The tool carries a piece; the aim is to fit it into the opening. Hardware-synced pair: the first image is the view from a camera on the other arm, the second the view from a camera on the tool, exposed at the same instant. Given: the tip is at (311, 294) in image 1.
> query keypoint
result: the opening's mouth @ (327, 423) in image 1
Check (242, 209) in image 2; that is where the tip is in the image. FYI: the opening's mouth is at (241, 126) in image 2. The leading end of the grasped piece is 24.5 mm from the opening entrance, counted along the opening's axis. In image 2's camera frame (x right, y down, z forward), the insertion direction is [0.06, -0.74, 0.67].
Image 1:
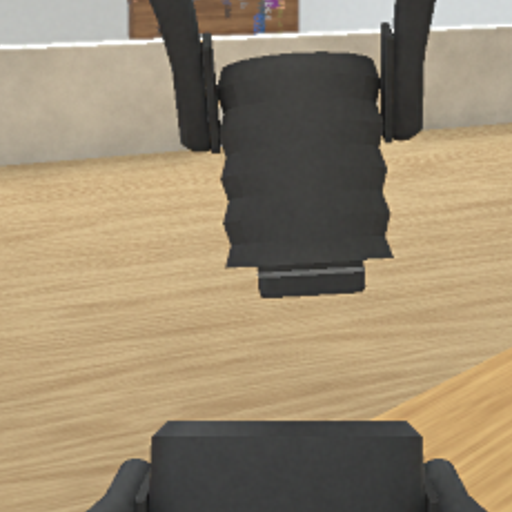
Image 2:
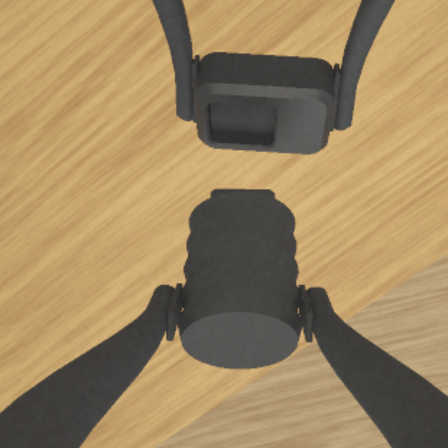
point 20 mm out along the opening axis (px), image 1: (325, 309)
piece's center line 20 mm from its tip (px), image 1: (305, 191)
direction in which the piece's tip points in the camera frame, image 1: [0.06, 0.99, -0.11]
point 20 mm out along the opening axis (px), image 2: (236, 177)
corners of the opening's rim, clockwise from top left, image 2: (207, 103), (275, 107), (273, 148), (209, 144)
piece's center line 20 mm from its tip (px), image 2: (241, 262)
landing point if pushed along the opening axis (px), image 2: (248, 147)
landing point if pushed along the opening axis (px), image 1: (312, 424)
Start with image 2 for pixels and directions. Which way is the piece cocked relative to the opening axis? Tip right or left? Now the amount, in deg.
3° left
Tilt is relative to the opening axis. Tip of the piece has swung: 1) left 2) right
1
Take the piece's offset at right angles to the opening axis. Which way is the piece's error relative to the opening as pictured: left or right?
Right
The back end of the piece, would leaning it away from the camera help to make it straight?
Yes
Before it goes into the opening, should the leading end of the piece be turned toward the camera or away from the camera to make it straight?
toward
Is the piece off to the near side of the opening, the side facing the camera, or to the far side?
far
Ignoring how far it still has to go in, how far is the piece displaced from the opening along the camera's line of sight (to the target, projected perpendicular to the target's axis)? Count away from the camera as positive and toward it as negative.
+11 mm
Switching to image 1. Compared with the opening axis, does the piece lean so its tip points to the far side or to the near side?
far side
